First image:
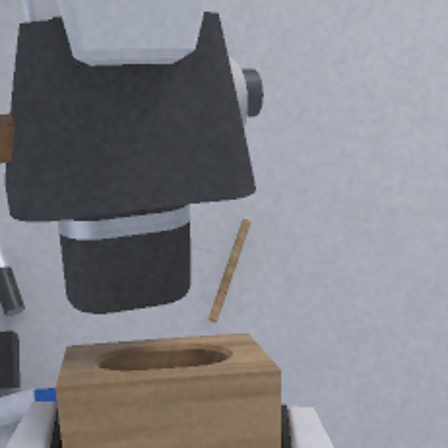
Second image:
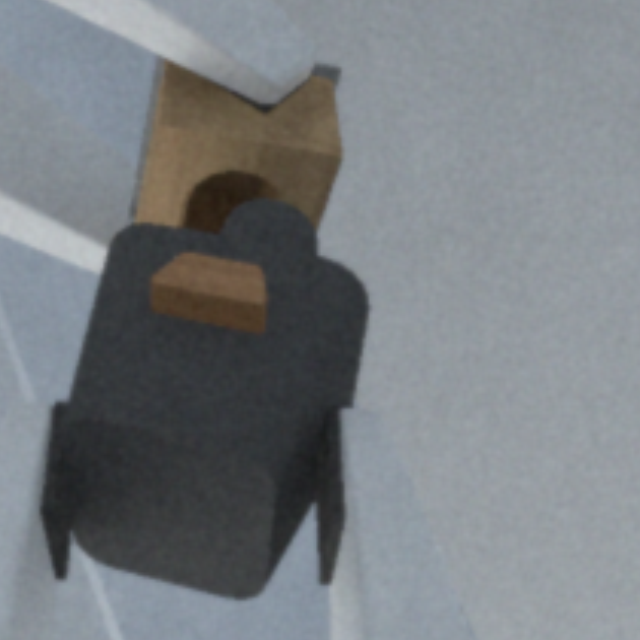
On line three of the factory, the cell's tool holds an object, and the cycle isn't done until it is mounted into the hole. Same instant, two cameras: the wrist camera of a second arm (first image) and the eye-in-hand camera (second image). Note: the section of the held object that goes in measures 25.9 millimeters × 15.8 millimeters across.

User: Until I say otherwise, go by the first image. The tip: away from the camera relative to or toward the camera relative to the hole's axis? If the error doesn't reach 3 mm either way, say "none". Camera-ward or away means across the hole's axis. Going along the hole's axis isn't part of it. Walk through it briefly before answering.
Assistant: The first image: tip at [129, 293], hole at [163, 356]
The second image: tip at [271, 258], hole at [228, 232]
Let g be the gap along the axis, d the offset away from the first image's camera, and s the offset to the right in the first image
s ≈ -6.1 mm
In the first image it looks 13.3 mm out along the axis: 0.97 g + 0.26 d + 0.01 s = 13.3
In the second image it looks 7.2 mm across the axis (right is positive): 0.97 d - 0.23 s = 7.2
Solving: g = 12.2 mm, d = 6.0 mm
So: Away
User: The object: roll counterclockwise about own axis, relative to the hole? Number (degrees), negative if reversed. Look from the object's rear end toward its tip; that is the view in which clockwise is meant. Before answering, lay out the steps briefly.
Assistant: Across its tip, its midline runs from [71, 303] to [185, 285]
Matched to the hole, that would run from [70, 298] to [187, 289]
So it's rolled about 10° counterclockwise
So: 10
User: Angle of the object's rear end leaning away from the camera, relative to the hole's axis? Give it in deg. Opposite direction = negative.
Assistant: -16
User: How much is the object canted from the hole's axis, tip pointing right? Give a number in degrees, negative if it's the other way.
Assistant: 0
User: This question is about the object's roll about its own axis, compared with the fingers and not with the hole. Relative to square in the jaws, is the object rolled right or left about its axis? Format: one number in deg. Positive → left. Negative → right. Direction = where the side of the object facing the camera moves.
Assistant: 0
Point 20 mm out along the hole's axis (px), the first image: [157, 257]
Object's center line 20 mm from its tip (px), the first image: [123, 201]
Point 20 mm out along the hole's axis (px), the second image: [227, 310]
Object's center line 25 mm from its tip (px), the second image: [230, 357]
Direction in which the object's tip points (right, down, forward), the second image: [0.29, -0.75, 0.60]
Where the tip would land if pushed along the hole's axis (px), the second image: [269, 213]
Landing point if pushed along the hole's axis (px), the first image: [133, 350]
